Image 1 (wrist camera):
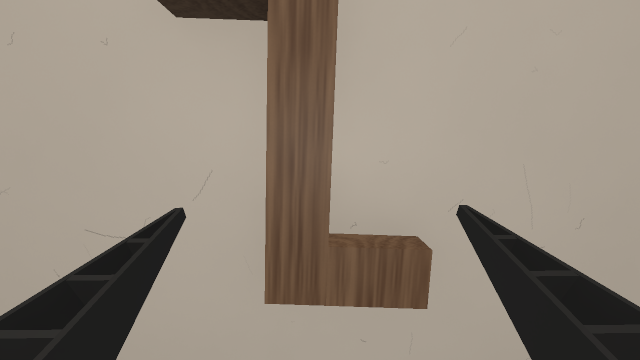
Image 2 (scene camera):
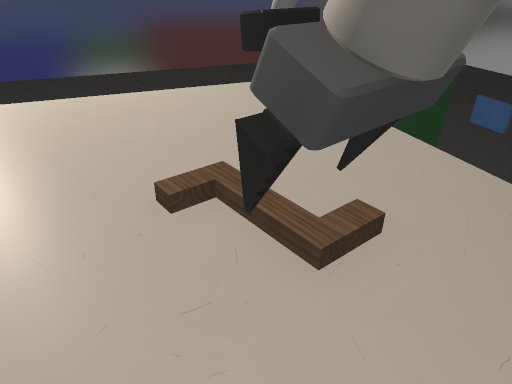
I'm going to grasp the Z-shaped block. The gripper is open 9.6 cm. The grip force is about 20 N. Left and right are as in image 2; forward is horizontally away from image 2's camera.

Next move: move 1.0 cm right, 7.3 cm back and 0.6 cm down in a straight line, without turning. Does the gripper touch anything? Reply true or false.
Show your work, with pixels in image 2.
Path of the gripper's tip: [298, 187] to [325, 257]
Height above the table: 3.6 cm to 3.0 cm
Nothing is in the way.
Answer: false
